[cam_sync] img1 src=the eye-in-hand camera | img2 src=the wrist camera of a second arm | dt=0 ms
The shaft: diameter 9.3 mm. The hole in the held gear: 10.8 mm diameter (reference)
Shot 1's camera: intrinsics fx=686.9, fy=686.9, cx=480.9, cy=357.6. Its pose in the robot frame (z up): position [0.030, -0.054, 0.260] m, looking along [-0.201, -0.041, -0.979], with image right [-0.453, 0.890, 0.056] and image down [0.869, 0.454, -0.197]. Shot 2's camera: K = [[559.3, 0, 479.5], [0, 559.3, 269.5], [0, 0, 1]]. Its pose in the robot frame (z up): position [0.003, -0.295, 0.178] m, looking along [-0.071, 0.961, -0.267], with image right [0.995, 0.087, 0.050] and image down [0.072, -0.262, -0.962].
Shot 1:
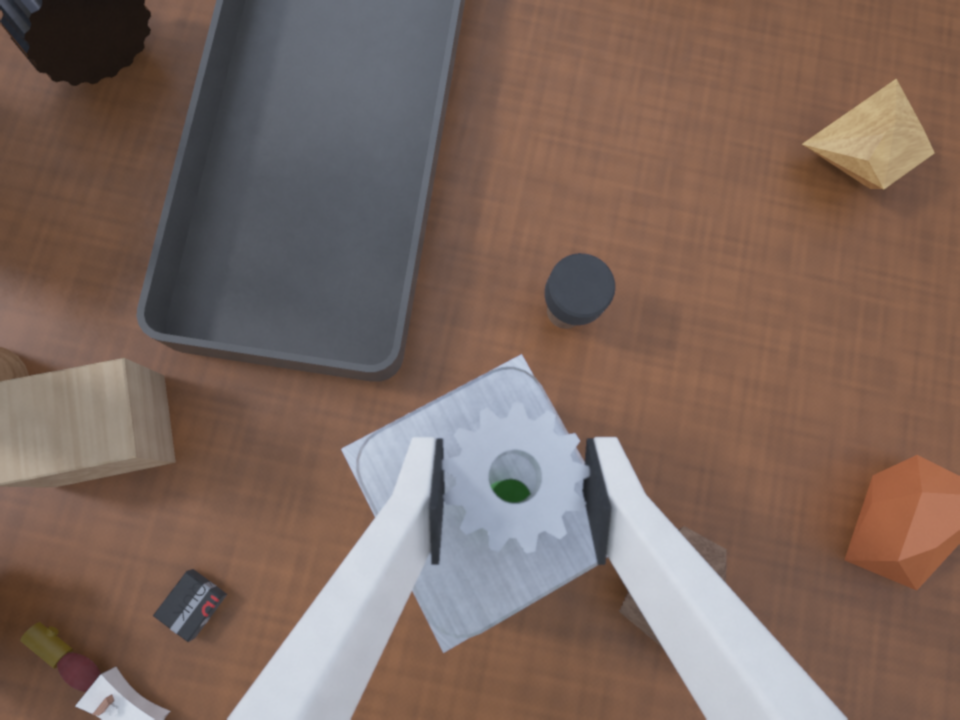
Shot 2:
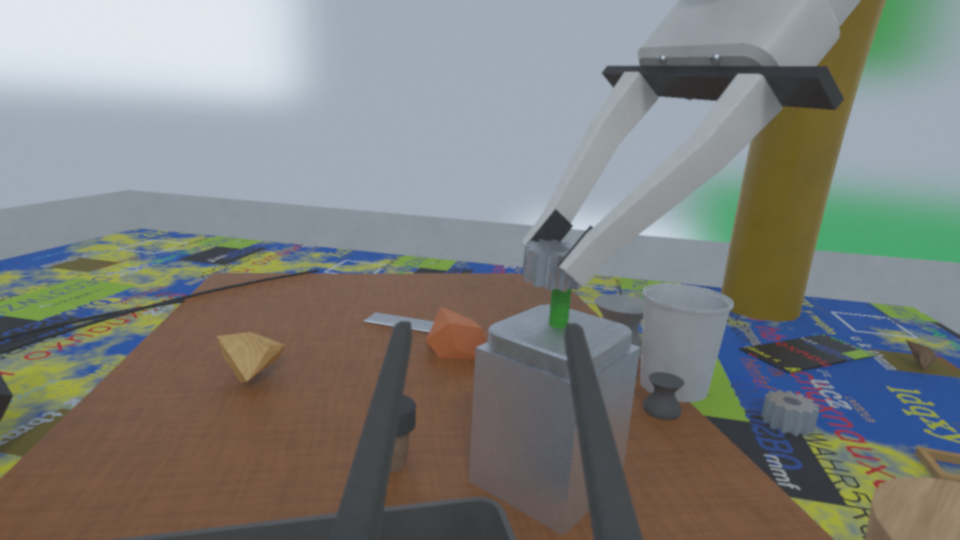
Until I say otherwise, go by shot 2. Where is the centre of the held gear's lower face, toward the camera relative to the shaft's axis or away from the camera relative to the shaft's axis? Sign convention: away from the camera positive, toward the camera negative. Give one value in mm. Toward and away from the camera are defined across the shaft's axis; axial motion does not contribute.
-2.3
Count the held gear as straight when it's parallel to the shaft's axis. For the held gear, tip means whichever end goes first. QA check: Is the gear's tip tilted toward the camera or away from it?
The tip is tilted 3° away from the camera.
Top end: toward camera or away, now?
toward
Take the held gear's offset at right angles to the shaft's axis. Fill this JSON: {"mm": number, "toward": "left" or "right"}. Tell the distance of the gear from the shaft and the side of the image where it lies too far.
{"mm": 4.0, "toward": "left"}
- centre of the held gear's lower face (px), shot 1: (511, 478)
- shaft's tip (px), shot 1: (511, 499)
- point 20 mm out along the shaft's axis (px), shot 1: (521, 500)
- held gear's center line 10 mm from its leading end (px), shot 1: (514, 477)
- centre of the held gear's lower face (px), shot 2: (553, 279)
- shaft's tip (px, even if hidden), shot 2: (562, 281)
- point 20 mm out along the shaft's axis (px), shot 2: (566, 239)
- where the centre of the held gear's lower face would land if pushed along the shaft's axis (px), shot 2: (553, 281)
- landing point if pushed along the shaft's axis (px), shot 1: (511, 478)
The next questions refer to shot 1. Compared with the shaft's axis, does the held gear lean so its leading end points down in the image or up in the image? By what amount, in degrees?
0°
